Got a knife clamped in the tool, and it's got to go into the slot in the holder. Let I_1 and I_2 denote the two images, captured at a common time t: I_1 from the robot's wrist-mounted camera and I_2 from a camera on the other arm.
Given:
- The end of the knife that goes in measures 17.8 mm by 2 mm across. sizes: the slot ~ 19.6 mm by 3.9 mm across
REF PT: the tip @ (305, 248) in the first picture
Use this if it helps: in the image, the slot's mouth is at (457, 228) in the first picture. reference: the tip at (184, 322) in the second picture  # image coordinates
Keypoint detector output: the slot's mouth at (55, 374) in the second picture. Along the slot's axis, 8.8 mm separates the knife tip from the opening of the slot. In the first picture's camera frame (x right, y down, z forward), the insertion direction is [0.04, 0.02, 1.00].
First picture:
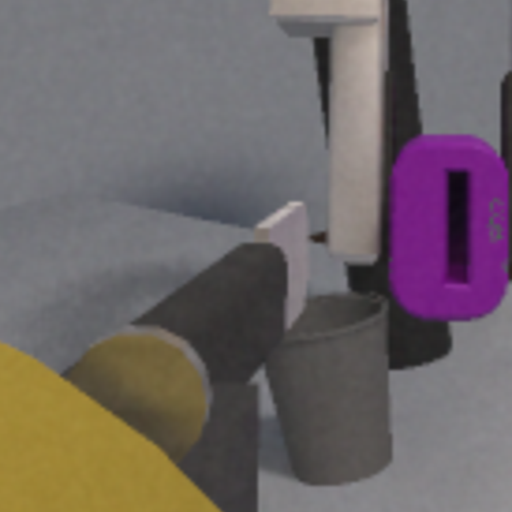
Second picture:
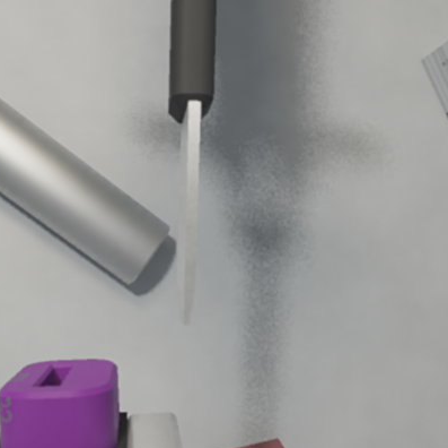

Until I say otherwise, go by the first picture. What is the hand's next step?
Swing the knife's rear end 3 deg right, pivoting on its tip. Move the knife 25.9 mm right and 2.4 mm toward the top of the picture. Then guide it straight in.
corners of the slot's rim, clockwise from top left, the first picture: (446, 172), (469, 172), (467, 285), (445, 284)
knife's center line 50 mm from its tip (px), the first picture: (246, 305)
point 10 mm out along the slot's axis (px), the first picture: (458, 236)
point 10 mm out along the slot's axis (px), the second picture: (53, 323)
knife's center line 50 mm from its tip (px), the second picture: (191, 67)
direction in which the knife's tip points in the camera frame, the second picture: [-0.02, 1.00, 0.06]
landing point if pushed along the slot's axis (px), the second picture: (185, 366)
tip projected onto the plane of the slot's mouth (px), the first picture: (310, 241)
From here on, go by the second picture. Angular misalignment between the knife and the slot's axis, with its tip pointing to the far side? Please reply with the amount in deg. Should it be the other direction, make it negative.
-1
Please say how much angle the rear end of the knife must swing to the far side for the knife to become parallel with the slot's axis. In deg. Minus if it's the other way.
-1
